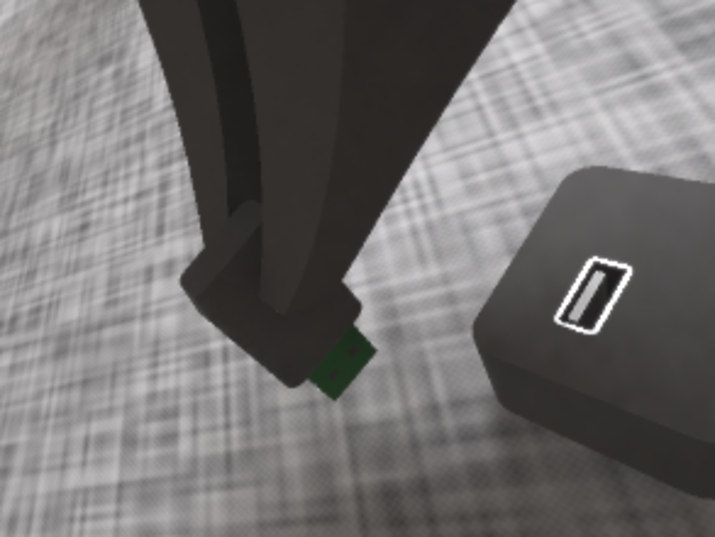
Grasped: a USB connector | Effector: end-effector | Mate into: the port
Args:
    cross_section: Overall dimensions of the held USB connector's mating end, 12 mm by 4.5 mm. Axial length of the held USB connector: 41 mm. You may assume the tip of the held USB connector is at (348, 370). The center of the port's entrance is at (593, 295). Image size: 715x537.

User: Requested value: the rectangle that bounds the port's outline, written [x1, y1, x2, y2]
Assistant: [557, 260, 628, 332]
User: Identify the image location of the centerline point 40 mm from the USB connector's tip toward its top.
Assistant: (228, 252)
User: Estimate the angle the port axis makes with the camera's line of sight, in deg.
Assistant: 30°
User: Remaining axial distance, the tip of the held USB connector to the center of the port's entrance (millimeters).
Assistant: 2.1 mm
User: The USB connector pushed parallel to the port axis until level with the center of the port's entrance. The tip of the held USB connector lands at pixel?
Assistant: (351, 375)
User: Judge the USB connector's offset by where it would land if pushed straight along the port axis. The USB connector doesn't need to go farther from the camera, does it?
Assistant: Yes, it does.
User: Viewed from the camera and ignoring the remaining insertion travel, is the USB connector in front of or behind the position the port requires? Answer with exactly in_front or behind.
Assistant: in_front
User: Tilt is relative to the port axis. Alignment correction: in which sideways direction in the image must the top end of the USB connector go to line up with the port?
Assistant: Right
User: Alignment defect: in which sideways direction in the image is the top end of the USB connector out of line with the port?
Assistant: Left
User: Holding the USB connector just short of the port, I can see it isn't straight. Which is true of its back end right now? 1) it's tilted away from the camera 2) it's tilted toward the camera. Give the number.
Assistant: 1
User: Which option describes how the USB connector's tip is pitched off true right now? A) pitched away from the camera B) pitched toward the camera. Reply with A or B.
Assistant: B
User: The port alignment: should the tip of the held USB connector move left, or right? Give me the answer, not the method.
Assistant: Right
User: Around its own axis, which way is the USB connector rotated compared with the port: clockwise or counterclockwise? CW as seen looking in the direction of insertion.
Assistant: Clockwise
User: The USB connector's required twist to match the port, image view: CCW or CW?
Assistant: CCW
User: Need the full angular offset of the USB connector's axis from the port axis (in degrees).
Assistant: 7°
